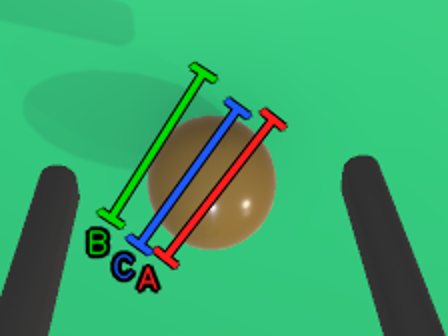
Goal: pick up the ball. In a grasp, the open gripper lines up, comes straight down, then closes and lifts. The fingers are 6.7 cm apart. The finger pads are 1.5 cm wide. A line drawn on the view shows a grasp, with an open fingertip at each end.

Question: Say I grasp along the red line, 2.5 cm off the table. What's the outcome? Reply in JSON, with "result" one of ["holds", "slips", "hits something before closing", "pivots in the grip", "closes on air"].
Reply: {"result": "holds"}
